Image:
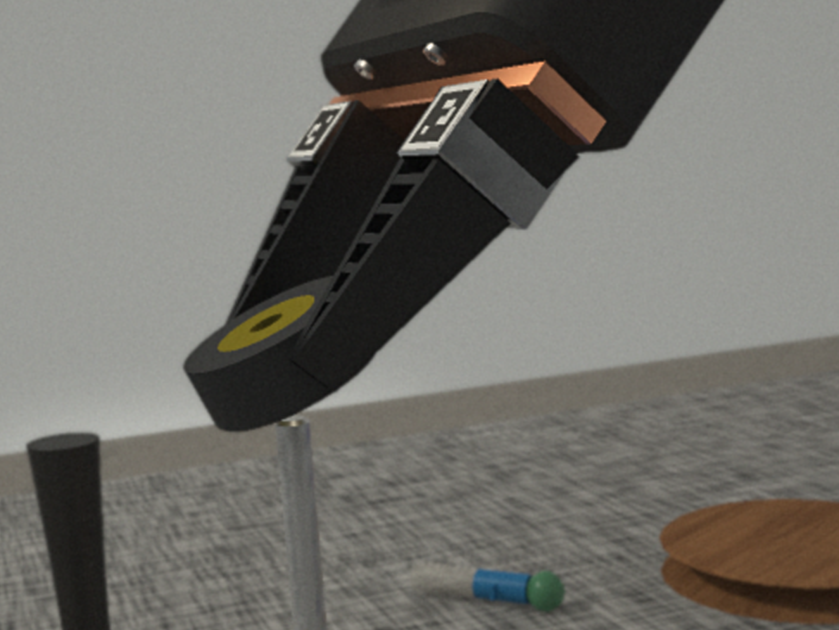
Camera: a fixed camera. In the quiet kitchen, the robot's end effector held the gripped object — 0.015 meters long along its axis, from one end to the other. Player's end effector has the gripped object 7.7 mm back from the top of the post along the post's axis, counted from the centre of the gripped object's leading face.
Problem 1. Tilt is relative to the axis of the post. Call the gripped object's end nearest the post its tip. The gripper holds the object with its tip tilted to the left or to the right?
The tip is tilted to the right.
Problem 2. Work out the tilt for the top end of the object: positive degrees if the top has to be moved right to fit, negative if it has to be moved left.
+23°
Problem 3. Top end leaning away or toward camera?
toward
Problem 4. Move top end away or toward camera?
away
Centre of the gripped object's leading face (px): x=298, y=382
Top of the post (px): x=292, y=418
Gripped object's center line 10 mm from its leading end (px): x=276, y=342
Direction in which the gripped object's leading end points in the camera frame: [0.45, 0.84, 0.28]
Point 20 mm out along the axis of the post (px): x=283, y=326
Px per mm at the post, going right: 4.7
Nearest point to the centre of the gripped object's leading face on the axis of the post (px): x=288, y=383
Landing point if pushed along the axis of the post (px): x=301, y=418
